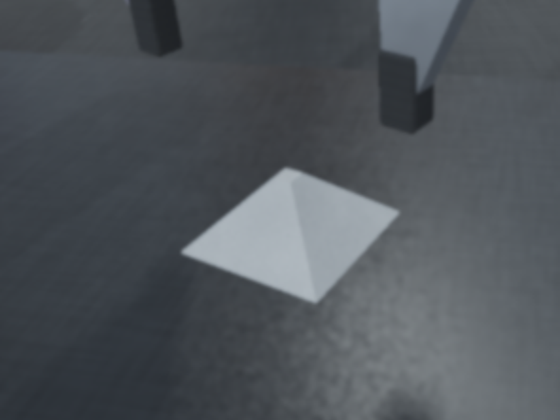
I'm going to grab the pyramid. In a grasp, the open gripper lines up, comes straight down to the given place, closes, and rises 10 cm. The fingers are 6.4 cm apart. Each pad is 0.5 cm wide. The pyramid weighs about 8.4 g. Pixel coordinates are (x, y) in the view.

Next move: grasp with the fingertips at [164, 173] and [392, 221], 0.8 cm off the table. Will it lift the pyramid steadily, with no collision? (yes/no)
no
